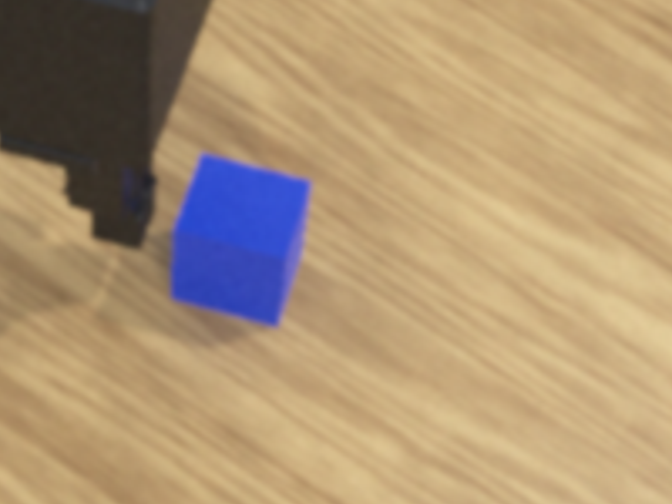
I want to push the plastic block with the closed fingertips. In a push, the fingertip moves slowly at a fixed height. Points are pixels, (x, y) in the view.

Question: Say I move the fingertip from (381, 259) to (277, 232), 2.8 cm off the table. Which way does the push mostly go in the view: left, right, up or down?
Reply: left

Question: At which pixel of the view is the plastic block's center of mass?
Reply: (240, 241)

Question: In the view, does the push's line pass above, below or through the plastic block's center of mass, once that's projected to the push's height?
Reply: Through it

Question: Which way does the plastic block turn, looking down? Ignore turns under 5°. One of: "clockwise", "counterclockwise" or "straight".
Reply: straight
